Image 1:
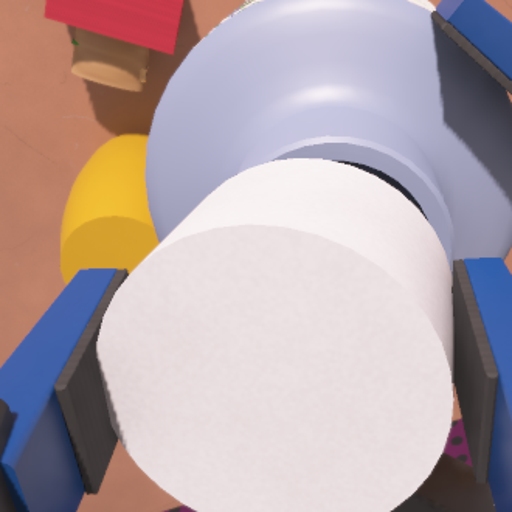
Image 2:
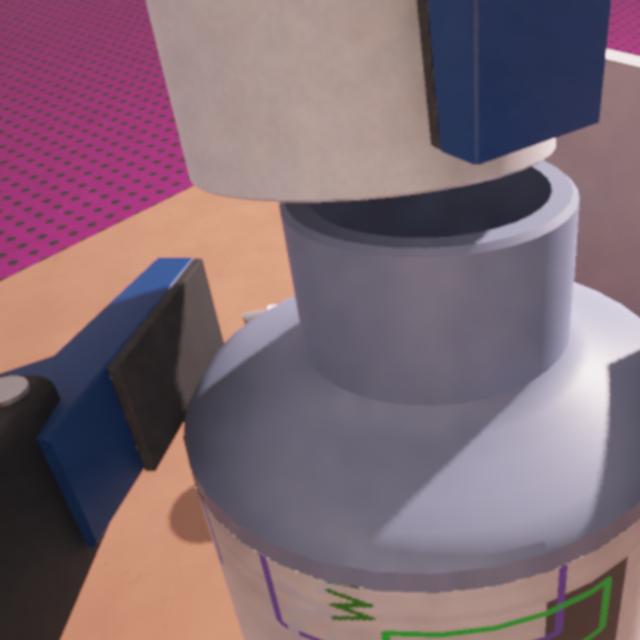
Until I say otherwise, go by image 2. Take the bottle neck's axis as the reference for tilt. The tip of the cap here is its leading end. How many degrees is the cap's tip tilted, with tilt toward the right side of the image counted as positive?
2°
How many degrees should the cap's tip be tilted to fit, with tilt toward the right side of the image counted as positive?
-2°
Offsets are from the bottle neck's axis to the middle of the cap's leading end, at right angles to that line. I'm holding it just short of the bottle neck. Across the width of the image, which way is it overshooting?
To the left.
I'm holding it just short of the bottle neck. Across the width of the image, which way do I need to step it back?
To the right.
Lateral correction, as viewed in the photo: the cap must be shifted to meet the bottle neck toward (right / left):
Right
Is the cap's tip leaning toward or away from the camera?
It's leaning toward the camera.
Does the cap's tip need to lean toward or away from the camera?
It needs to lean away from the camera.
